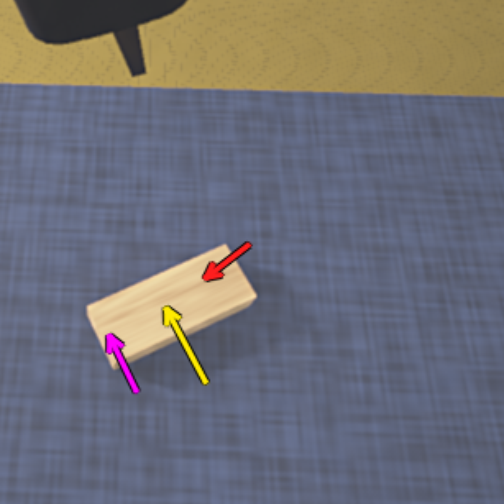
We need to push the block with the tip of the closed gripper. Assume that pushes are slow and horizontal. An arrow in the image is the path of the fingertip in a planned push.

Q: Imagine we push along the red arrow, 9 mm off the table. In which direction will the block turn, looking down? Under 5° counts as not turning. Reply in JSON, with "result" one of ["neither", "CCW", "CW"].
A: {"result": "neither"}
